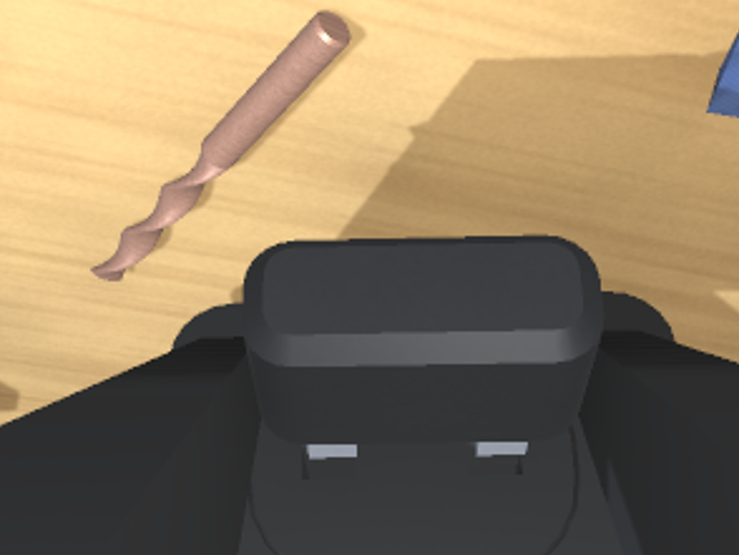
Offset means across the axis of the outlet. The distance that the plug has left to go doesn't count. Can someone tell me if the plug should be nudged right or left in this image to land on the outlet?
It should be nudged left.
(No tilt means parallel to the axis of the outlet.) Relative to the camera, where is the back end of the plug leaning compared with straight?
Toward the camera
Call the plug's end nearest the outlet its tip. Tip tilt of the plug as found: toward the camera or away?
As found, the tip is tilted 2° away from the camera.
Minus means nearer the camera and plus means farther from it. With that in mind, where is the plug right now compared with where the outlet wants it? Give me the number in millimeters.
+1 mm
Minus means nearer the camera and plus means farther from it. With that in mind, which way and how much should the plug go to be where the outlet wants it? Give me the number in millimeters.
-1 mm
